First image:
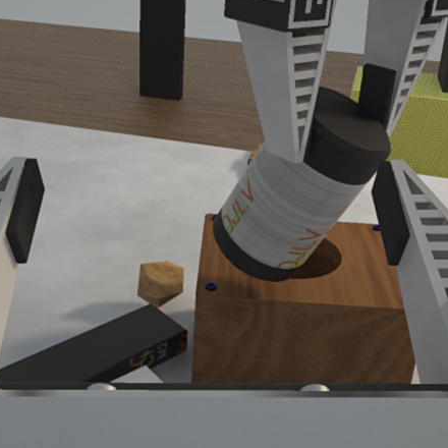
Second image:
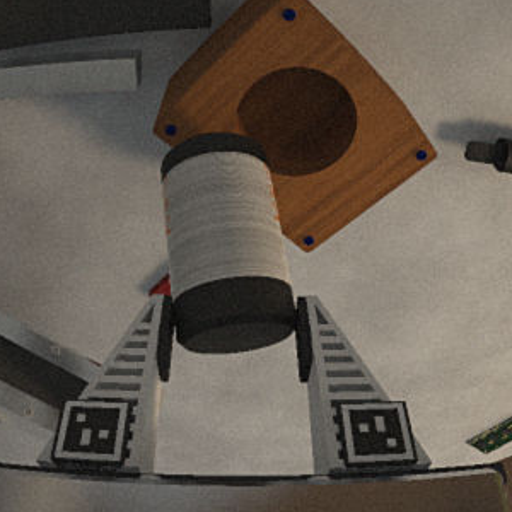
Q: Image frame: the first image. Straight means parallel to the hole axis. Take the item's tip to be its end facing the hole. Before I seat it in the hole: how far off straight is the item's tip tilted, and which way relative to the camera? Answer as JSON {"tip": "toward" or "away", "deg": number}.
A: {"tip": "away", "deg": 12}
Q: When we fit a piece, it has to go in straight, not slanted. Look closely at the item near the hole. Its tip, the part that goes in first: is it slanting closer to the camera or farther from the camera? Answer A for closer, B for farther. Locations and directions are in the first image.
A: B
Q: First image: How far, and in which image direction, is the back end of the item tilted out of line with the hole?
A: 25° to the right
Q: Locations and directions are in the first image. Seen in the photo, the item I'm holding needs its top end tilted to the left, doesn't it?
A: Yes
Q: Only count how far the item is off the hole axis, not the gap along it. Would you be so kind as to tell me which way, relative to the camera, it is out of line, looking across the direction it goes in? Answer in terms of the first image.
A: Toward the camera
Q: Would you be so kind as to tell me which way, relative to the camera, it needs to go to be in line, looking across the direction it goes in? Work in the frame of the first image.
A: Away from the camera
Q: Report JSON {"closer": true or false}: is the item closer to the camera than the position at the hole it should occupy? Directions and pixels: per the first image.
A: {"closer": true}
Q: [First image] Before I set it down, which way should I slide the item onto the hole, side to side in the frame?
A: Right
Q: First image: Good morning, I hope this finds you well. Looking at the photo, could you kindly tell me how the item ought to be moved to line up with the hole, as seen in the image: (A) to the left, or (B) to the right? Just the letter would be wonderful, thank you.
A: B
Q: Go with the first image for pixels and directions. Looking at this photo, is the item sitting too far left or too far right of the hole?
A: It's sitting too far left.
